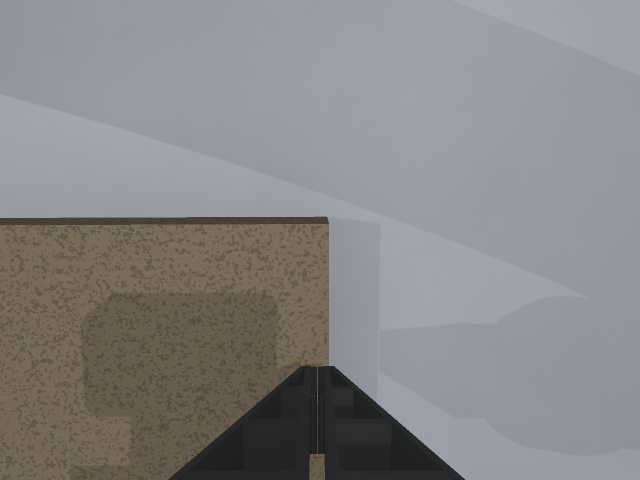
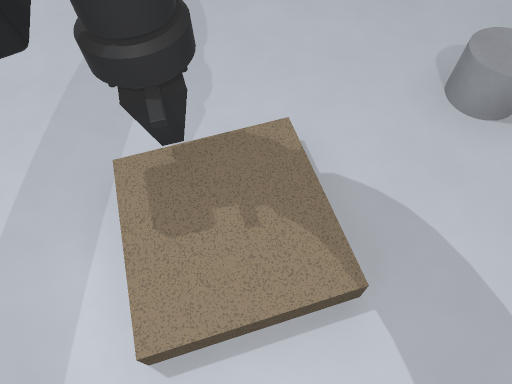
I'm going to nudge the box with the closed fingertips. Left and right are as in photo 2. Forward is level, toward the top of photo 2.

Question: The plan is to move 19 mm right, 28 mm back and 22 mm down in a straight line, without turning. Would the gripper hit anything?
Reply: Yes
